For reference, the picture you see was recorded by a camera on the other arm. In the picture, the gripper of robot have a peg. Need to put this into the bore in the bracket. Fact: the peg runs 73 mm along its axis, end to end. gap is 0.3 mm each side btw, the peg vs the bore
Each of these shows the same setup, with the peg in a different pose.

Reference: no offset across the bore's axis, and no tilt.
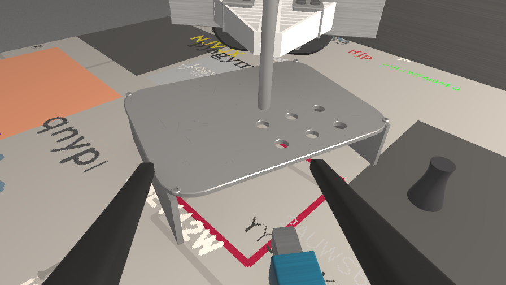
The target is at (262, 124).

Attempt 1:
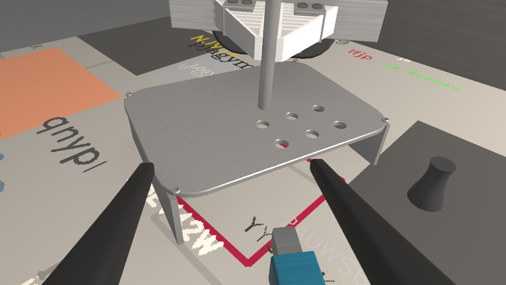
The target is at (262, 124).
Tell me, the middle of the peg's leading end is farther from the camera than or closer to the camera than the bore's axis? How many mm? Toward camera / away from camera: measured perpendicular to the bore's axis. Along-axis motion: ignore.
farther, 1.4 mm

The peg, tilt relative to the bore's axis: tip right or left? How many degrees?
left, 1°

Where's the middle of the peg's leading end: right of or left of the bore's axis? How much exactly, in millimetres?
0.0 mm
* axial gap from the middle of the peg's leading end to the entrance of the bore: 10.6 mm

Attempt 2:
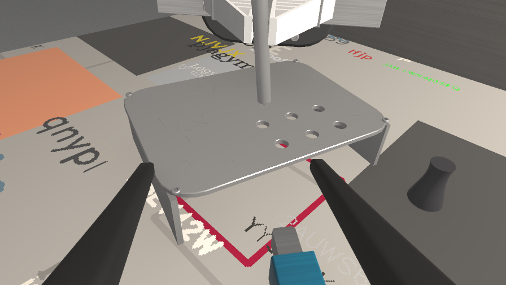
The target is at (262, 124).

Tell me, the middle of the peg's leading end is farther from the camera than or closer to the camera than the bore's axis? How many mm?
closer, 11.4 mm

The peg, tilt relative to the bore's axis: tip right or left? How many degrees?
right, 6°
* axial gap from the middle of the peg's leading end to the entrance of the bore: 21.6 mm

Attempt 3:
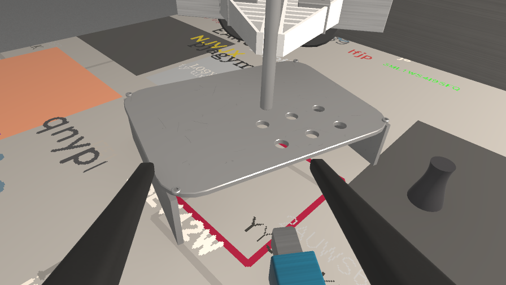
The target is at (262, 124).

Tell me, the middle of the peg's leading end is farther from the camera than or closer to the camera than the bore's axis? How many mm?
farther, 0.6 mm

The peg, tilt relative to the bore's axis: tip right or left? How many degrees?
0°

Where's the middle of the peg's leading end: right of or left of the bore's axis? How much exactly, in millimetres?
right, 1.3 mm
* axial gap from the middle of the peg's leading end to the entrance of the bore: 10.9 mm

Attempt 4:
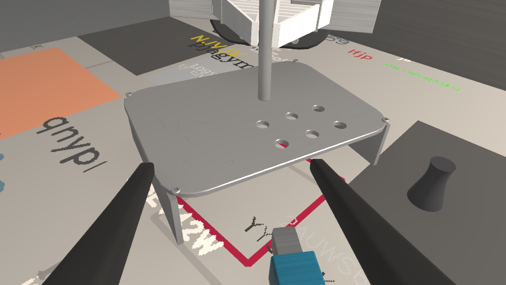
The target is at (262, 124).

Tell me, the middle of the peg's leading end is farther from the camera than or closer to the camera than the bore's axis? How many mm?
farther, 4.1 mm

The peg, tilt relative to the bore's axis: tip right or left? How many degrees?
right, 2°
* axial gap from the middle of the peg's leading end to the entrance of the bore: 14.3 mm

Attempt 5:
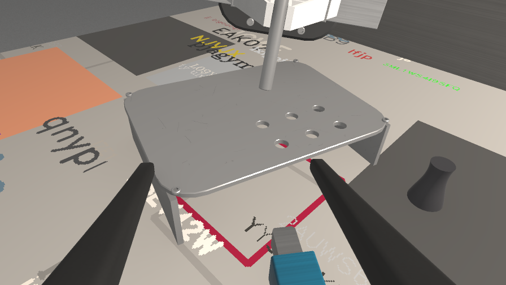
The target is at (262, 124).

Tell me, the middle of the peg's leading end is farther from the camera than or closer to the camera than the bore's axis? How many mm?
farther, 1.3 mm

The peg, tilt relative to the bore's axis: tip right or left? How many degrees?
left, 7°

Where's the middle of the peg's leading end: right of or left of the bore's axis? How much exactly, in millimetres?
0.0 mm
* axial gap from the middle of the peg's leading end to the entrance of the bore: 21.5 mm

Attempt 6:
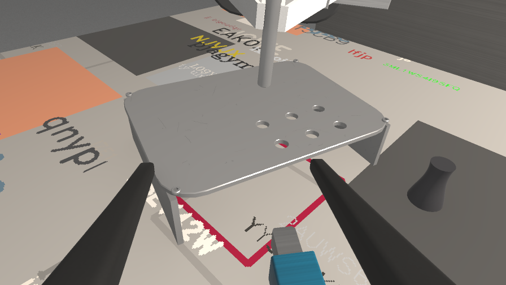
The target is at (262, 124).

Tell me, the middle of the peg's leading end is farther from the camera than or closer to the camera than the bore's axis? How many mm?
closer, 2.4 mm

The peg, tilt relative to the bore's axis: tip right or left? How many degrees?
left, 3°

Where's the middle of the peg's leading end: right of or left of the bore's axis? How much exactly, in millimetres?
left, 0.6 mm
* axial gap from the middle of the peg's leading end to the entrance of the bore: 26.2 mm

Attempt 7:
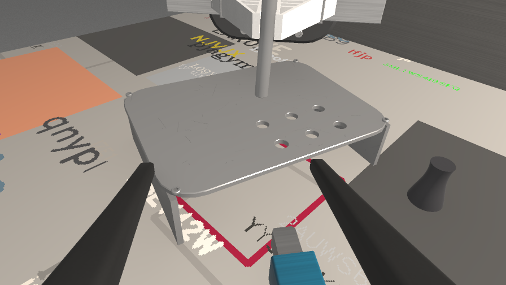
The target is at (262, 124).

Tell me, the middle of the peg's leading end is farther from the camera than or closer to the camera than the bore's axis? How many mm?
closer, 3.3 mm

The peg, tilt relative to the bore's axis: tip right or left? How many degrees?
left, 2°

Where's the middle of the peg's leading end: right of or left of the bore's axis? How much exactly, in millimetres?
left, 1.7 mm
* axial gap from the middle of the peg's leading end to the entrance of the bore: 20.3 mm
